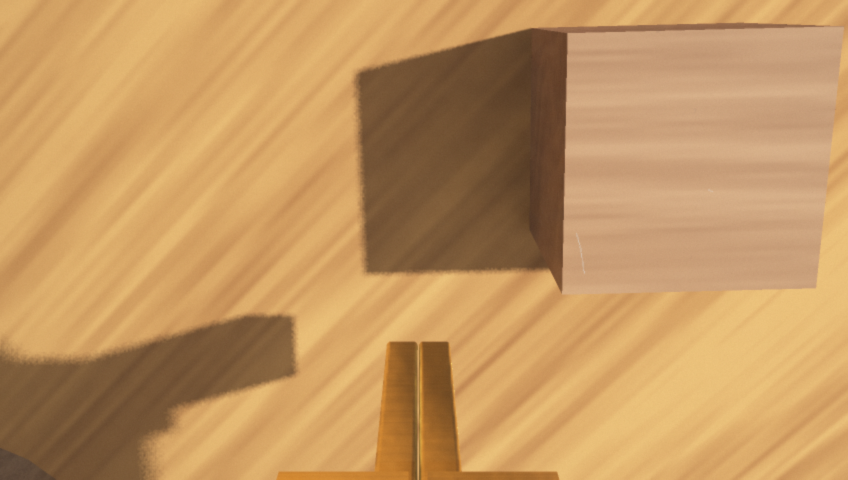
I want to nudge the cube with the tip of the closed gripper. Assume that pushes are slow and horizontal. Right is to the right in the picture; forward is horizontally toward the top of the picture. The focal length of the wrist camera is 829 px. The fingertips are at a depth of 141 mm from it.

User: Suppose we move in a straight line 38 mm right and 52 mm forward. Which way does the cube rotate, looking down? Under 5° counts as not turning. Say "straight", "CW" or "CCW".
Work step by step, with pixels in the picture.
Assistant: The push goes from (418, 377) to (663, 62).
In the picture, it goes mostly up.
The center of mass is at (660, 145). Projected to the push's height, it's at (687, 160).
The push's line passes left of the center of mass.
Pushing up, left of the center of mass, turns it clockwise.
Answer: CW

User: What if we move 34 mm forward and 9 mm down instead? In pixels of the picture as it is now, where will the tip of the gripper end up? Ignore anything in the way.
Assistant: (417, 172)

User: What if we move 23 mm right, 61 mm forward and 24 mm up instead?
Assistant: (608, 6)

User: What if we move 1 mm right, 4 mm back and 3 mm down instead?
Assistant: (426, 390)

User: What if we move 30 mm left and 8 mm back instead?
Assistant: (245, 418)

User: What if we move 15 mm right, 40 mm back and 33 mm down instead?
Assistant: (484, 477)

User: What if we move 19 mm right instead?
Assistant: (527, 376)
